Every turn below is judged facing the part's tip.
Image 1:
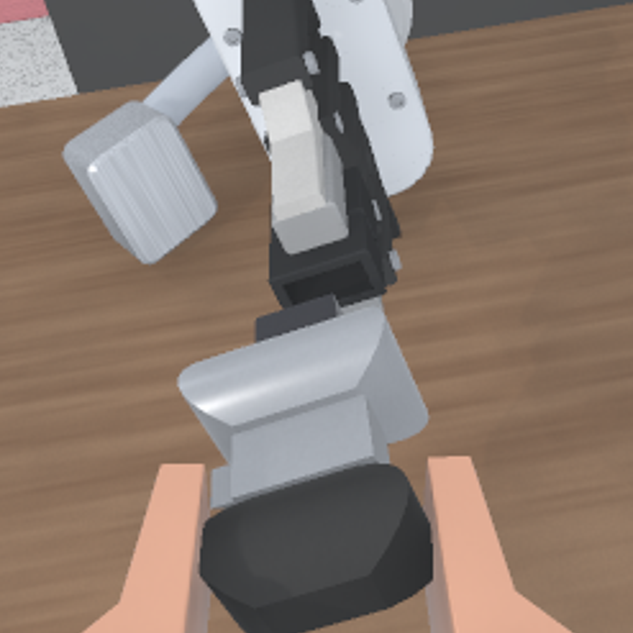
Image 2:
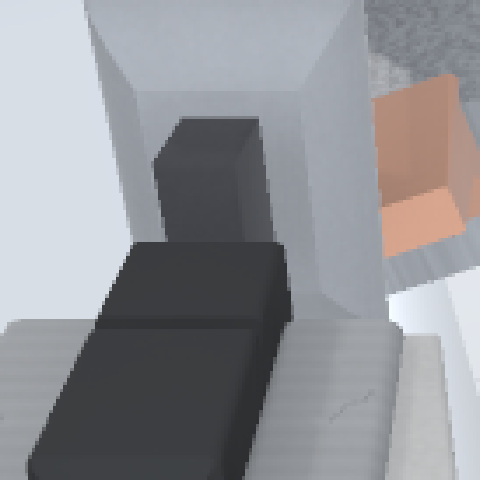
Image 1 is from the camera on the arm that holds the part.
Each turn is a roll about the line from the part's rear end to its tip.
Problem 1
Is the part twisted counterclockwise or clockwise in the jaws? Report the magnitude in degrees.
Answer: 19° clockwise
